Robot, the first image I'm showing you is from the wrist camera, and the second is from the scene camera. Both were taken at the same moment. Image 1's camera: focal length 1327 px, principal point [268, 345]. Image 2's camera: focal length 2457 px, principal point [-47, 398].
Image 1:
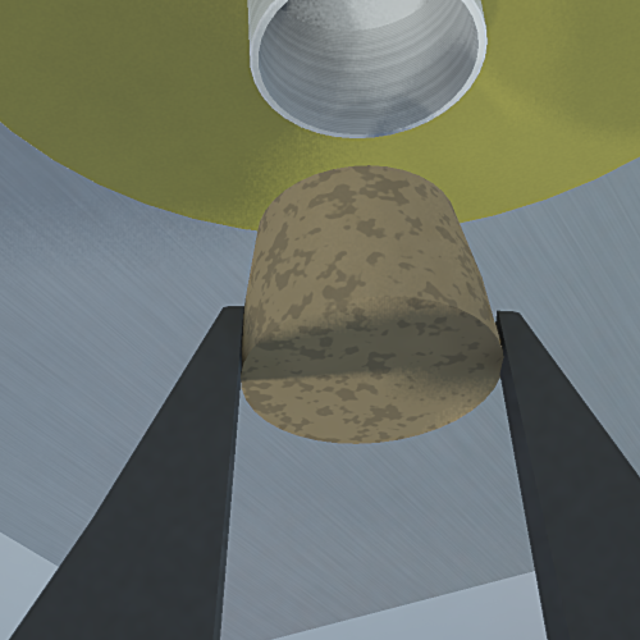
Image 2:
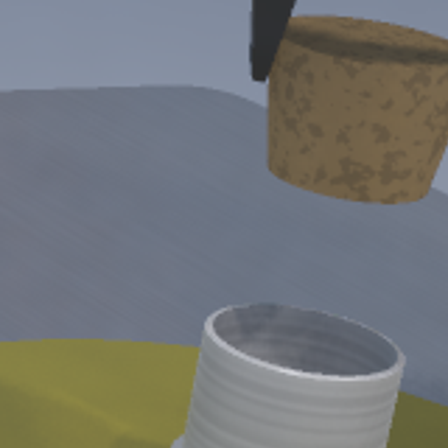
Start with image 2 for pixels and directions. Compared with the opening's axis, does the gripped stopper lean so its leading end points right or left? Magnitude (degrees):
1° right

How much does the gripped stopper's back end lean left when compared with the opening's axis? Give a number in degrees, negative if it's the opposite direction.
1

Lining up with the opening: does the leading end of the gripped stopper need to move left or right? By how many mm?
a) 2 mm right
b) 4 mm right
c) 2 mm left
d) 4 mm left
c

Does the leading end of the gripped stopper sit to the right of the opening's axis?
Yes

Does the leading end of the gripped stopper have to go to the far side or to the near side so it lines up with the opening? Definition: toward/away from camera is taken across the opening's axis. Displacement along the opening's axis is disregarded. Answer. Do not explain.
Near side

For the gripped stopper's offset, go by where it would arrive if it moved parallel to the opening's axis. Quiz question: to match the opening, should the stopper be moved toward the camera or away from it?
Toward it
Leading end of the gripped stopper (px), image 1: [356, 233]
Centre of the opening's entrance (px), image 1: [368, 56]
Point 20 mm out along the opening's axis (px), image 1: [379, 153]
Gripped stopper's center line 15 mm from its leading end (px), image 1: [365, 317]
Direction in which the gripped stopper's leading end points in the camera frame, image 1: [-0.05, -0.82, 0.58]
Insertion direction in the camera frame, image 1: [-0.04, -0.82, 0.58]
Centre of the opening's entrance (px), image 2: [304, 339]
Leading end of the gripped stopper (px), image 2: [347, 177]
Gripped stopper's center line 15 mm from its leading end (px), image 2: [363, 95]
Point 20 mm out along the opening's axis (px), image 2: [326, 233]
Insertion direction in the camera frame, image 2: [-0.14, 0.92, 0.37]
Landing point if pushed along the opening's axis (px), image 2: [316, 326]
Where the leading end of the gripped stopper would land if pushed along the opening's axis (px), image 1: [343, 93]
